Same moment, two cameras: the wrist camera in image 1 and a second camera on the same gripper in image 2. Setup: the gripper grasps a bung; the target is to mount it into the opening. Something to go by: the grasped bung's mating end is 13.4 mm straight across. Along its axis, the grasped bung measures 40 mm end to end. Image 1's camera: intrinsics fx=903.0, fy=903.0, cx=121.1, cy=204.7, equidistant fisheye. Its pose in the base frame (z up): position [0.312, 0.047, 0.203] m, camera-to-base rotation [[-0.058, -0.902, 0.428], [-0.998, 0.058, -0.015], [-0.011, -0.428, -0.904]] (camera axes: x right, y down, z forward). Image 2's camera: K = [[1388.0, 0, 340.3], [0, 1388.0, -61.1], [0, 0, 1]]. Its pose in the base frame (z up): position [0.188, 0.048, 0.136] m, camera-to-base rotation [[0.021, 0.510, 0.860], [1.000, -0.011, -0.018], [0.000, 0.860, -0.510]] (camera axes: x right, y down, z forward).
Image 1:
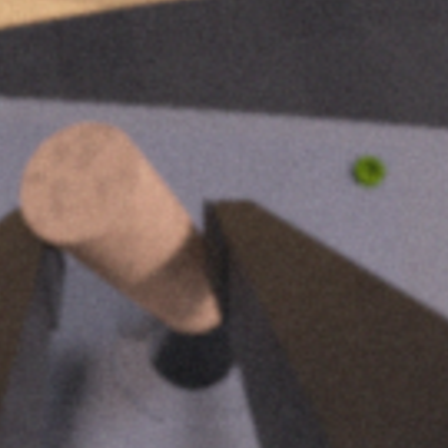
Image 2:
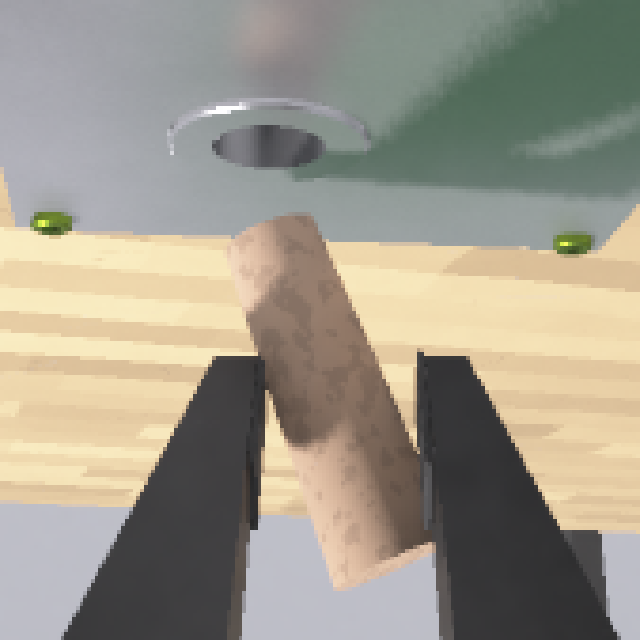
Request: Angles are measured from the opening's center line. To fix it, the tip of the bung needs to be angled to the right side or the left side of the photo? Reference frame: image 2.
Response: It needs to be angled to the right side.
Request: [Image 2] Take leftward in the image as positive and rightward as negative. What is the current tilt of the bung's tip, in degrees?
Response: 22°
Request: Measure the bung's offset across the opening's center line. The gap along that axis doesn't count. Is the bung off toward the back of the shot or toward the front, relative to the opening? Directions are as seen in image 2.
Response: Toward the back
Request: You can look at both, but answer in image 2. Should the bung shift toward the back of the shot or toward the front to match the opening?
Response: Toward the front
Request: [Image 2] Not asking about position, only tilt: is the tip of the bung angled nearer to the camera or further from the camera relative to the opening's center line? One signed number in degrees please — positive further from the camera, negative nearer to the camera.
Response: 1
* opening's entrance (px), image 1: (193, 346)
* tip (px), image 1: (194, 293)
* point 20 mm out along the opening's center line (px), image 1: (202, 304)
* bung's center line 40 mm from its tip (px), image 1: (80, 182)
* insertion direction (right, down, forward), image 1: [0.01, 0.43, 0.90]
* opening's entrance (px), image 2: (268, 147)
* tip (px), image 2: (269, 236)
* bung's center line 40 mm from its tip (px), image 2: (393, 560)
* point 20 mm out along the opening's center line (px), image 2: (264, 306)
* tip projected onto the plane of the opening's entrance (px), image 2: (271, 163)
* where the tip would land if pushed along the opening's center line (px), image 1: (190, 314)
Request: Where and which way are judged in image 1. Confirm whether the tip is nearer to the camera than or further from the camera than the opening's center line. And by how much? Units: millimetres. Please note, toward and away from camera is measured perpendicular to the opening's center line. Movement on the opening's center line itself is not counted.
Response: further, 5.1 mm
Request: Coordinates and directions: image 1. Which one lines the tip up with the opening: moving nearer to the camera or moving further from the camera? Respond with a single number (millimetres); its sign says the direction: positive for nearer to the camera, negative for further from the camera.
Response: 5.1
